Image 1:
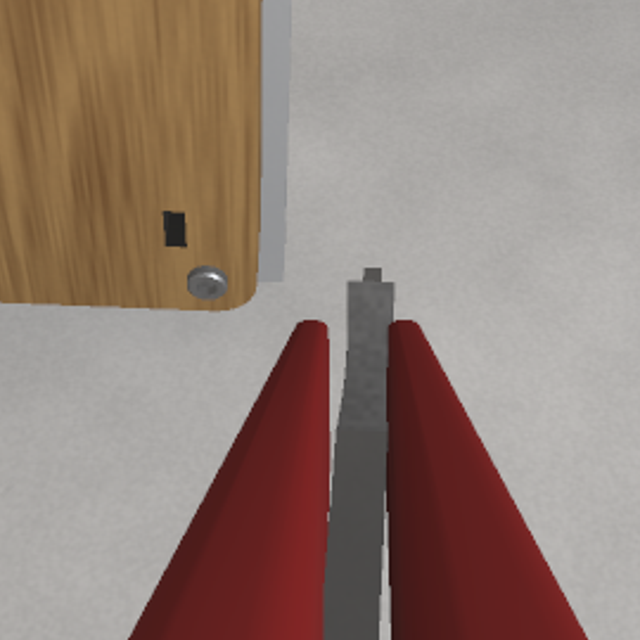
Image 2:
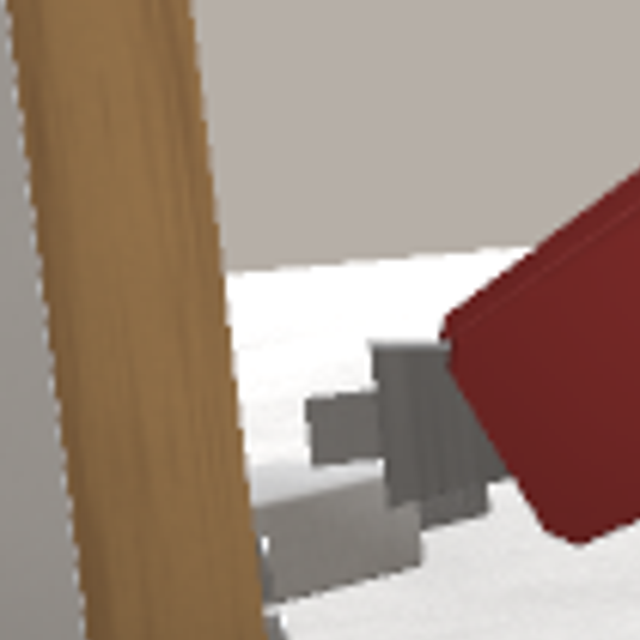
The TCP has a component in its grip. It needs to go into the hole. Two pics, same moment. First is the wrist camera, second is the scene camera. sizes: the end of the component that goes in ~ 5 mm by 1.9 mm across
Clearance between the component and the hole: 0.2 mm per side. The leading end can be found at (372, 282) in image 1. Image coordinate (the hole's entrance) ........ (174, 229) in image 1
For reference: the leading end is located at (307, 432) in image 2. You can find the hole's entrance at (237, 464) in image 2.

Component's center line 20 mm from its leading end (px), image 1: (363, 437)
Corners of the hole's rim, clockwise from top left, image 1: (162, 211), (184, 212), (186, 247), (165, 246)
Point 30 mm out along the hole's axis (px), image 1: (148, 463)
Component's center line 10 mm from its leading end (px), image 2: (444, 416)
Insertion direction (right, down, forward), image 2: [-0.99, 0.12, 0.09]
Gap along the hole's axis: 5.7 mm
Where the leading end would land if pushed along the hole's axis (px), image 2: (231, 442)
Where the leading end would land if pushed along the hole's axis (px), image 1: (372, 243)

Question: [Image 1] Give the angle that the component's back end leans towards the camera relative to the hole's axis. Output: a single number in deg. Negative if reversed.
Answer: 0

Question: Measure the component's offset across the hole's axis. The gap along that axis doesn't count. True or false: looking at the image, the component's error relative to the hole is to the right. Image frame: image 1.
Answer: True

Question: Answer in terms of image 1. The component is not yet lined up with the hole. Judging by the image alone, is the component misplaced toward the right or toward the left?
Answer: Toward the right

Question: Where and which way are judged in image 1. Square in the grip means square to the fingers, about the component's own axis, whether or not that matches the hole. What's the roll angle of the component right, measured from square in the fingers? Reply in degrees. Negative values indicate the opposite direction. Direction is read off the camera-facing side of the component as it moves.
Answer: 0

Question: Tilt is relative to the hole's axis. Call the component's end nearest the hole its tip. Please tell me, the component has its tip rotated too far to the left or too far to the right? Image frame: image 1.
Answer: Too far to the right.

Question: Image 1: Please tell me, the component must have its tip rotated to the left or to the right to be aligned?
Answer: To the left.

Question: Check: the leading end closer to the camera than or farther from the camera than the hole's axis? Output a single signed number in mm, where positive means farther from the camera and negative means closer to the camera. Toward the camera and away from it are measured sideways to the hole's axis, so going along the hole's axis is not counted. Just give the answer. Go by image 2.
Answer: 21.2

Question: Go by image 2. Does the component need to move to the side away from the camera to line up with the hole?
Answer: No
